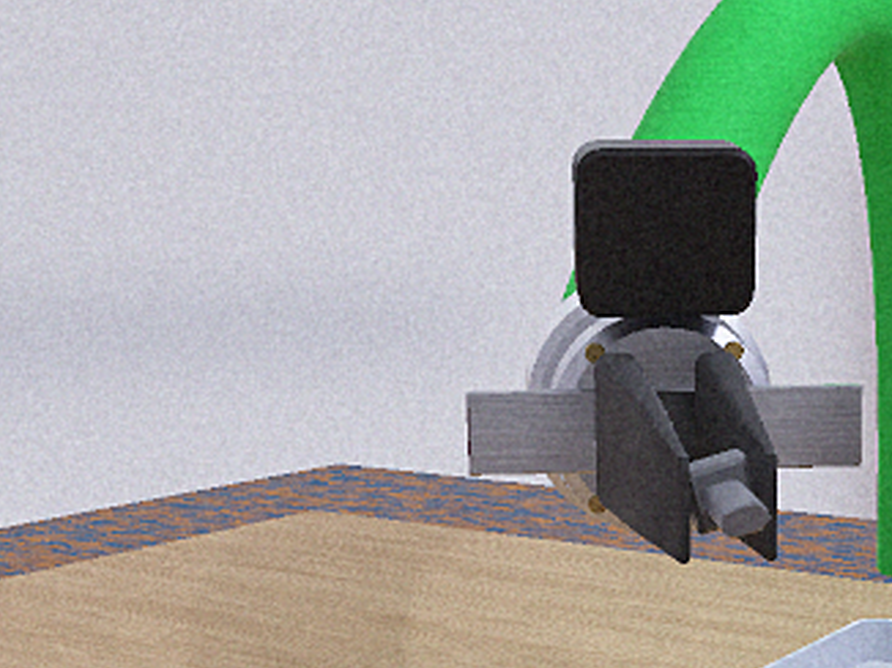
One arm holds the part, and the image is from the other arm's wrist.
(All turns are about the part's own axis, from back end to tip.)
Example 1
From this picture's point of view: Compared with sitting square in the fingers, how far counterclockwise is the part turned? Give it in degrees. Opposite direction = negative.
16
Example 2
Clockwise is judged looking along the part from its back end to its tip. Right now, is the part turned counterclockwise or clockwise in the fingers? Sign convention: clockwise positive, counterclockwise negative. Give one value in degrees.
16
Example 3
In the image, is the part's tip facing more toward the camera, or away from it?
toward
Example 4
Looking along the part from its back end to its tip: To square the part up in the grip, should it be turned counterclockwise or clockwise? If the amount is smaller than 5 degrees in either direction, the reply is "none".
counterclockwise
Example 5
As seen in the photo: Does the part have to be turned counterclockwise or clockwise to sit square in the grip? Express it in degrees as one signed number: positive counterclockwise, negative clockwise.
-16
